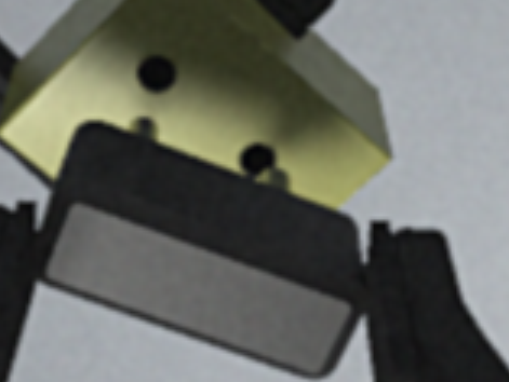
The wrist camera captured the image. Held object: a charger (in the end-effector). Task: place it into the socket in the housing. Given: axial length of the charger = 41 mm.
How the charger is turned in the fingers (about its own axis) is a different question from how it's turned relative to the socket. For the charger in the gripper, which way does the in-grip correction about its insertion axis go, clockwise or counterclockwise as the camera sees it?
counterclockwise

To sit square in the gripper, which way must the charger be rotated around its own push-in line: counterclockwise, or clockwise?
It must be rotated counterclockwise, by 19 degrees.

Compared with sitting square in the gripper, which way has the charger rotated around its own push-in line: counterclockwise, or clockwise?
It has rotated clockwise, by 19 degrees.

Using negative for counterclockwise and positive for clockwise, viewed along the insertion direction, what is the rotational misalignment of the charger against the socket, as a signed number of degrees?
-21°

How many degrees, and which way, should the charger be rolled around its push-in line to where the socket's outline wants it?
21° clockwise.

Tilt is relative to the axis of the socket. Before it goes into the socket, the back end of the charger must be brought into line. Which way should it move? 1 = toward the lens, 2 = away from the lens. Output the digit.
2

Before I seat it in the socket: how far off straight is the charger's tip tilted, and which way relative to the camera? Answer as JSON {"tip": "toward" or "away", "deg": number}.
{"tip": "away", "deg": 5}

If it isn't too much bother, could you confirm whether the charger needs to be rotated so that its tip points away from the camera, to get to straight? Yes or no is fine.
No

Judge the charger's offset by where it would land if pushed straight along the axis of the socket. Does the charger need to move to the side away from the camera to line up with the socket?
No

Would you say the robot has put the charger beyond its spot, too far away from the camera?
Yes
